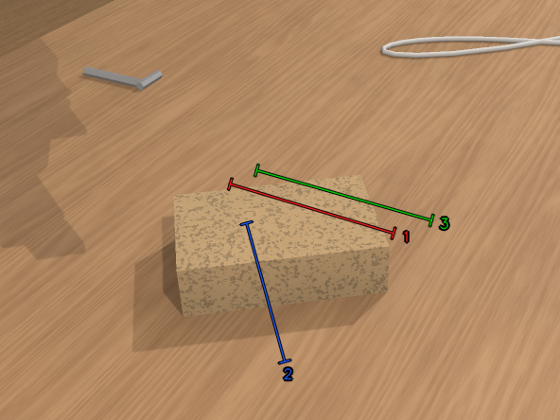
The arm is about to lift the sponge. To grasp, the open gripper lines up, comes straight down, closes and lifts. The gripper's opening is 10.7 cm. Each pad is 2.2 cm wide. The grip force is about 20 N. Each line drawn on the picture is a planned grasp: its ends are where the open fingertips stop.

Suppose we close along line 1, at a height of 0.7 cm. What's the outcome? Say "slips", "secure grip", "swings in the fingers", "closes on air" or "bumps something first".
slips
